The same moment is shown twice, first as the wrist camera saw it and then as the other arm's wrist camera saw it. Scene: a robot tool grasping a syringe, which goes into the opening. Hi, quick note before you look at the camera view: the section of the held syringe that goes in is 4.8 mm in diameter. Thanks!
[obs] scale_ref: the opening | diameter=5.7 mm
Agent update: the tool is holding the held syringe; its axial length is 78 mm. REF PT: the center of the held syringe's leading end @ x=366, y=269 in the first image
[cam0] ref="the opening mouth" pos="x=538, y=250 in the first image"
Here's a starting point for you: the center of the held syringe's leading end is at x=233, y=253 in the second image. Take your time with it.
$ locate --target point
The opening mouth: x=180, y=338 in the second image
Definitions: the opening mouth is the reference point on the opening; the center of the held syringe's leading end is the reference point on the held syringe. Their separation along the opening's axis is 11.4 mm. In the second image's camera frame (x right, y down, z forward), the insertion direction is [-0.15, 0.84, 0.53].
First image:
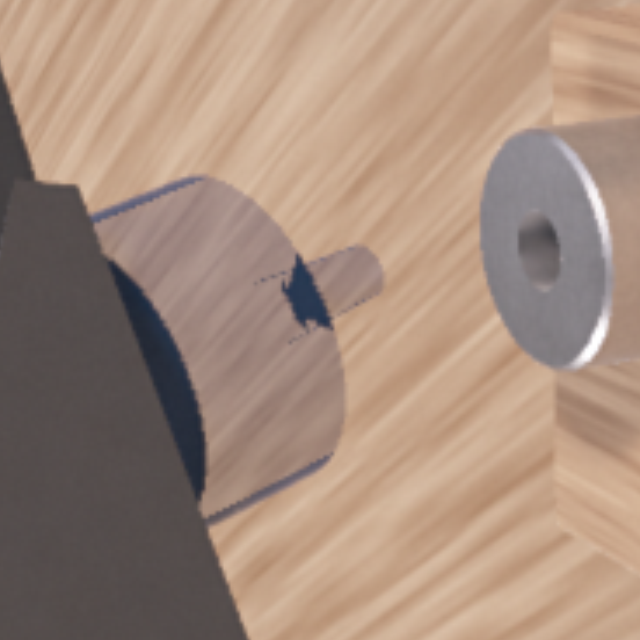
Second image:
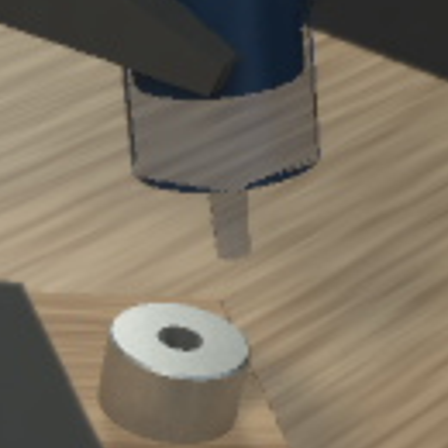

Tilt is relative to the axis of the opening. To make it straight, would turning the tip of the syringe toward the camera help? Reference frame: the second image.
No
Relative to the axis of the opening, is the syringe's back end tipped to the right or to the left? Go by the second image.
left
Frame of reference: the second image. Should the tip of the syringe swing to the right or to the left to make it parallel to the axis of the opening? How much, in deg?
16 degrees left
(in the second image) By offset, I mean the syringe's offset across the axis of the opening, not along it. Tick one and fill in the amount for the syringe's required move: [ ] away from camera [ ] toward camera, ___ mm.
Toward camera, 2.6 mm
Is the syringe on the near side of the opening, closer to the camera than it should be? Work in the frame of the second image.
No
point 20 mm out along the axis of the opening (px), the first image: x=286, y=286
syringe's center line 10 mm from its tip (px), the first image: x=258, y=319
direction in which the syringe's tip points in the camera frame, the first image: [0.79, -0.29, 0.54]
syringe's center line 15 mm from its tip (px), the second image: x=223, y=133
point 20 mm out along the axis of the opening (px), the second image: x=209, y=192
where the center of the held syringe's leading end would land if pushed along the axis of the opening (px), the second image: x=215, y=335
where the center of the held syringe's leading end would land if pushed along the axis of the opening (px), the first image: x=504, y=250
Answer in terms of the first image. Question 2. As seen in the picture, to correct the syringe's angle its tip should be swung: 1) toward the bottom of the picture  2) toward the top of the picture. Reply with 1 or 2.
1
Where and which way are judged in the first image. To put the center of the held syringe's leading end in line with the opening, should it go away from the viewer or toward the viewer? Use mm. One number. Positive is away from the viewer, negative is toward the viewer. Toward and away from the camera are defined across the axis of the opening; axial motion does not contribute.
-4.9
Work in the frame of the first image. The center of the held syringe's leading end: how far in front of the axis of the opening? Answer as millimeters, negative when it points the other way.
-4.9
